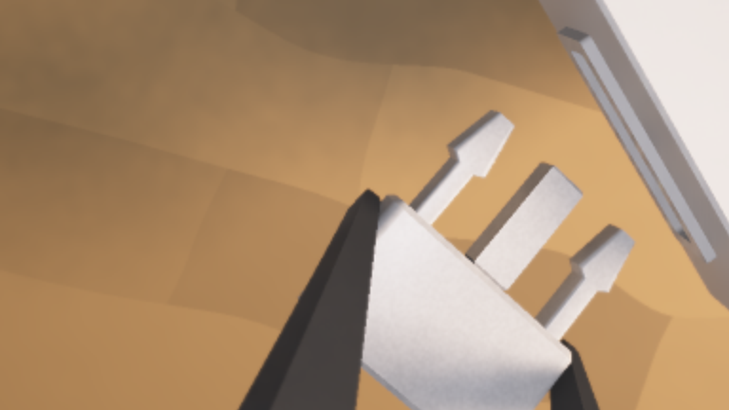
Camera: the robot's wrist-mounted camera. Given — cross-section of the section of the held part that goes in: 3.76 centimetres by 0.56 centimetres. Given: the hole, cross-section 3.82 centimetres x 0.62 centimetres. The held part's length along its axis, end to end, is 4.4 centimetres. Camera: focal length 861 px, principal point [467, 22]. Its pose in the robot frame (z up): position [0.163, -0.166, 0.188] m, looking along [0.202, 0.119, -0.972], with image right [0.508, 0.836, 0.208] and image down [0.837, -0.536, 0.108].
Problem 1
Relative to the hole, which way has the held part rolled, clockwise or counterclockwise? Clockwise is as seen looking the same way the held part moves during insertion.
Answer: Counterclockwise
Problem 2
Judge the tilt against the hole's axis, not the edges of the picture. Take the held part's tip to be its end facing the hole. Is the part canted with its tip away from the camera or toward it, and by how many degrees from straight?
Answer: Tip away from the camera, 3°
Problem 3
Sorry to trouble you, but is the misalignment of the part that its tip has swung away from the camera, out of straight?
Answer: Yes
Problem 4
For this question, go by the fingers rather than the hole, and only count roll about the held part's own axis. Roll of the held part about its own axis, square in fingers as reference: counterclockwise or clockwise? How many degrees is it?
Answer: 0°
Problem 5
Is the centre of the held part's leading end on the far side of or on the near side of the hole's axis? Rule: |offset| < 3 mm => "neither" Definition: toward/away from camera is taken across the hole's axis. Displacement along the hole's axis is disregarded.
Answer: Far side
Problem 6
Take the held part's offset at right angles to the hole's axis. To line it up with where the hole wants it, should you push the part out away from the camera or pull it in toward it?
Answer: Pull in
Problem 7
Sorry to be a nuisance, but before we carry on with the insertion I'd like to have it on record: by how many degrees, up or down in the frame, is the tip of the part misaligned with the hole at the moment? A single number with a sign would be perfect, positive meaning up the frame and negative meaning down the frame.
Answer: +16°
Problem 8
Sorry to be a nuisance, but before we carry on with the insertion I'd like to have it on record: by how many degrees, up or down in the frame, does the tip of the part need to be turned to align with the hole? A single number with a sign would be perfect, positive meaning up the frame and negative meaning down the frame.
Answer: -16°
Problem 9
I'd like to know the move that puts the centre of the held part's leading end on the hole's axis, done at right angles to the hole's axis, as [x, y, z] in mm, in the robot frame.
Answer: [-0.1, 0.0, 6.0]
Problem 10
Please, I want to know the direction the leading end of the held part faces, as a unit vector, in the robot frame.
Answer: [-0.23, 0.96, -0.15]
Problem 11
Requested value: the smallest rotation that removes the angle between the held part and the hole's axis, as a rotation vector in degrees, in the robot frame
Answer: [9, 0, -14]
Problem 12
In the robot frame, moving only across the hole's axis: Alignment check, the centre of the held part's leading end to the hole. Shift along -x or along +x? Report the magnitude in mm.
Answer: 0 mm
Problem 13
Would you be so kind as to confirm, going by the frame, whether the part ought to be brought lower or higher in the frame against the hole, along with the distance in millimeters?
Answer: Lower, 2 mm
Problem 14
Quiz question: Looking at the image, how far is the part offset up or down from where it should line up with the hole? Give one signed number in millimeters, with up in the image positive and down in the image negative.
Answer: +2 mm
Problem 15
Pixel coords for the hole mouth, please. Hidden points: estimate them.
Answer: [631, 147]
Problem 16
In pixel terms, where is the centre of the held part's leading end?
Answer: [563, 176]
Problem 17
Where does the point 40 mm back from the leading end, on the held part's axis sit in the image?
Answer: [407, 366]
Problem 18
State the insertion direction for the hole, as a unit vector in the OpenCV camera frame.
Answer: [0.84, -0.54, 0.12]
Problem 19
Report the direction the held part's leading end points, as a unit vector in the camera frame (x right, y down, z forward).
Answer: [0.65, -0.73, 0.22]
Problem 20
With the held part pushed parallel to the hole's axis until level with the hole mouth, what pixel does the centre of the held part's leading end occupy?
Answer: [618, 139]
